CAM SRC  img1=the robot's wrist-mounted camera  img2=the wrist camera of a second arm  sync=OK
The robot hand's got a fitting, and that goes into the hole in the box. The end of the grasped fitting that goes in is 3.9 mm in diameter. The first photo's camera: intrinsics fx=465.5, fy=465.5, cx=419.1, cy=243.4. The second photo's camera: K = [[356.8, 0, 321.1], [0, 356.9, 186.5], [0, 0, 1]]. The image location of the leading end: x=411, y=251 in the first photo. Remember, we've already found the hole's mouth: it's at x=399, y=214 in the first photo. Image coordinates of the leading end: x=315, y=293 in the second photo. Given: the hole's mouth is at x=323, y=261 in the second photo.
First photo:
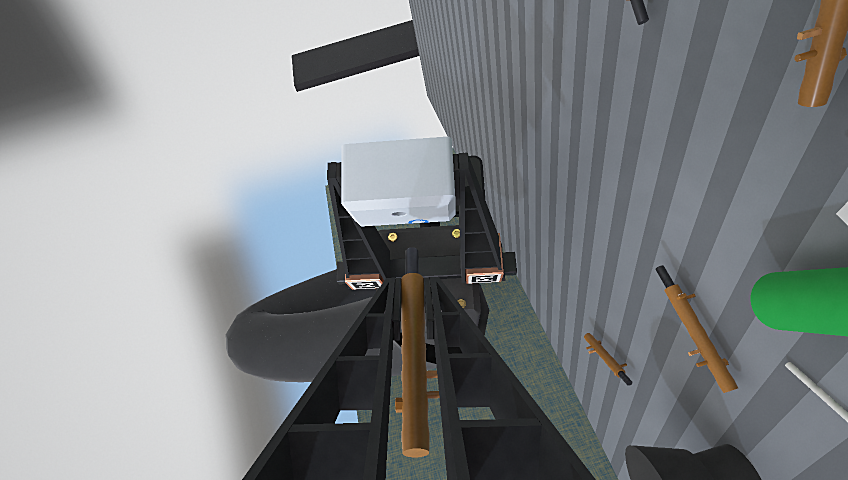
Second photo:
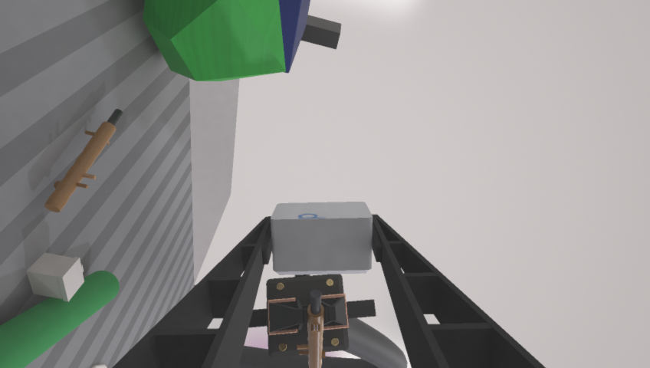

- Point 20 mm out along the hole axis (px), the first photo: x=401, y=281
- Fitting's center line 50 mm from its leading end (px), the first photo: x=415, y=419
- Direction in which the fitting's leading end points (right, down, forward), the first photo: [-0.03, -0.75, 0.67]
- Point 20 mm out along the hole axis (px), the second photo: x=324, y=312
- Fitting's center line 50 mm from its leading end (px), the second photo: x=315, y=358
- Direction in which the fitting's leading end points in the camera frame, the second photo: [0.02, -0.76, -0.64]
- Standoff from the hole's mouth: 11 mm
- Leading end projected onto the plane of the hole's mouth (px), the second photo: x=315, y=265
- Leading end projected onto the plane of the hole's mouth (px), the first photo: x=410, y=217

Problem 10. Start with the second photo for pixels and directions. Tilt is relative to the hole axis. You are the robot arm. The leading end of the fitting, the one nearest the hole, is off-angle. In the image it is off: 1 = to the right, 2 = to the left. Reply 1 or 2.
1

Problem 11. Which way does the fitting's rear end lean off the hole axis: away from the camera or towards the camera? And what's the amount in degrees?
Away, 29°

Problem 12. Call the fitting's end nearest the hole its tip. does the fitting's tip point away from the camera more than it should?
no

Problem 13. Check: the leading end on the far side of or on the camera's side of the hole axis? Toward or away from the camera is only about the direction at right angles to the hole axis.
Camera's side

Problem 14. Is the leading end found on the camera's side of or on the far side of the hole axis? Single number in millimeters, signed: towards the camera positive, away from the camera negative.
4

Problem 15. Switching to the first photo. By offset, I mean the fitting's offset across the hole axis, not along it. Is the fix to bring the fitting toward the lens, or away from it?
Toward the lens, 3 mm.

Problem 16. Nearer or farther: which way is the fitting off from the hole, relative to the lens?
Farther
